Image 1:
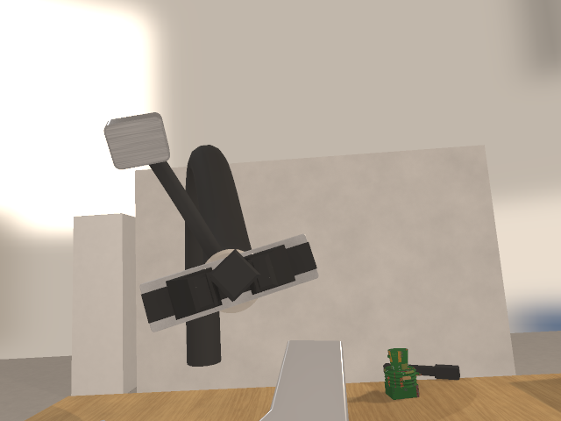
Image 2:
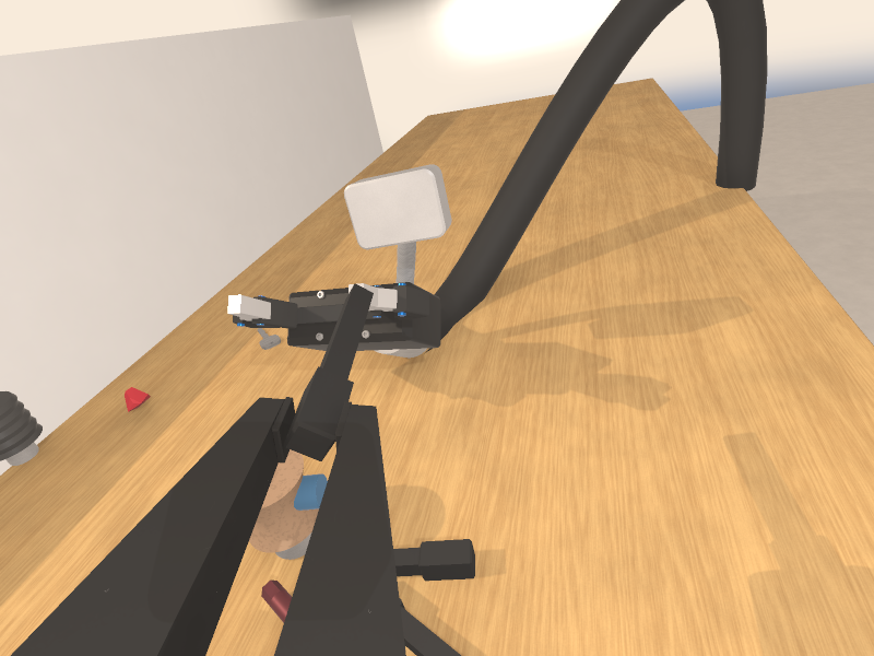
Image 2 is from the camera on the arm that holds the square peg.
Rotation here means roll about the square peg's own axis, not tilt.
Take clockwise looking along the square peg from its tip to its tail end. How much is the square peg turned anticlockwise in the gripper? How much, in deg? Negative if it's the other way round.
27

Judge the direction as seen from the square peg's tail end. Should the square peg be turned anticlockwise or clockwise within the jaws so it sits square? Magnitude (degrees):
Anticlockwise, 27 deg

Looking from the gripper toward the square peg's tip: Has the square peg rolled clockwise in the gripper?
Yes
